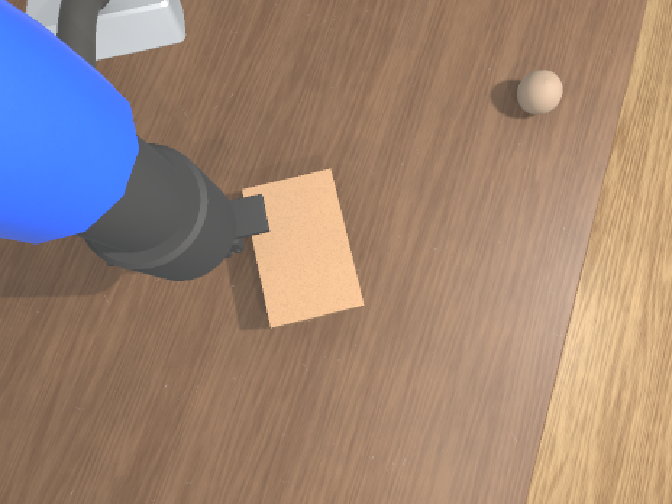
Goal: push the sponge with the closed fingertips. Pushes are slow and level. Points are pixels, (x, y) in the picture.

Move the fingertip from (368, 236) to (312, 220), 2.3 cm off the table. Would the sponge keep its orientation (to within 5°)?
No
